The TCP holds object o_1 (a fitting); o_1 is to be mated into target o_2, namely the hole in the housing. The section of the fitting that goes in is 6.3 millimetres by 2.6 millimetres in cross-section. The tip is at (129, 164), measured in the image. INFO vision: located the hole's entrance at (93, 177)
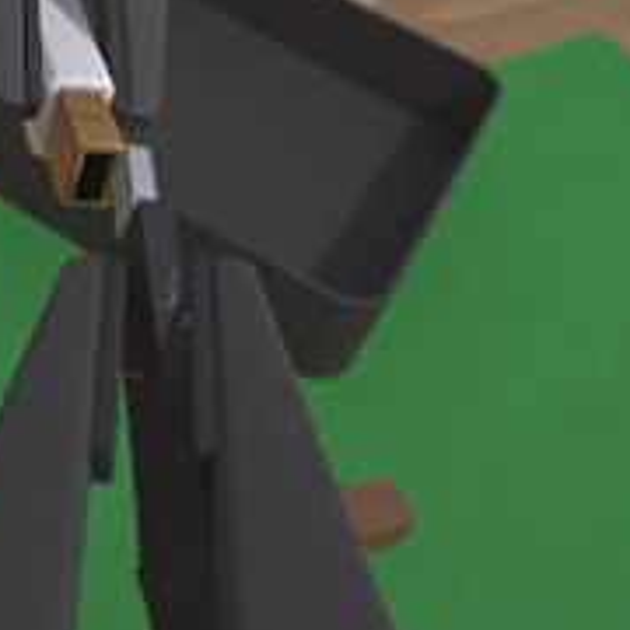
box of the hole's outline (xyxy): [72, 152, 113, 201]
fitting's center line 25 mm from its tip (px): (151, 330)
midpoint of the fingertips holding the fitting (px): (158, 271)
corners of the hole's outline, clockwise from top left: (85, 152), (113, 153), (100, 201), (72, 199)
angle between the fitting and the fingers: 19°
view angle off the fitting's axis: 46°
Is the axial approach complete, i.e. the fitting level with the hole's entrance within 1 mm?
yes
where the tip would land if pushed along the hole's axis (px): (128, 160)
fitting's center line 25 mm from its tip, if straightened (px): (186, 301)
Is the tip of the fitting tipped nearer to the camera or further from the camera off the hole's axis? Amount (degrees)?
7° nearer
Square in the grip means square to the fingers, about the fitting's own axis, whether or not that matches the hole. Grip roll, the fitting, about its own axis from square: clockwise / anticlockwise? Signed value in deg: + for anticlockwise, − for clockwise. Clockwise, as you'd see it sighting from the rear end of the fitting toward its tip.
-18
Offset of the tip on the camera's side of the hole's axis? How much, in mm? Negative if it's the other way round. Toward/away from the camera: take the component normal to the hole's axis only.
0.5
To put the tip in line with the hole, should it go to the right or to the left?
left
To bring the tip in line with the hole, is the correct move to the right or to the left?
left
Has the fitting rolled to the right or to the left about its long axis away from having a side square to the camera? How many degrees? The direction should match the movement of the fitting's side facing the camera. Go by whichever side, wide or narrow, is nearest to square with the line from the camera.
23° right
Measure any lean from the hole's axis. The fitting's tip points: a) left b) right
b
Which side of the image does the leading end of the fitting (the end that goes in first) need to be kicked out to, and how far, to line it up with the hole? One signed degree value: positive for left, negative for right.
10°
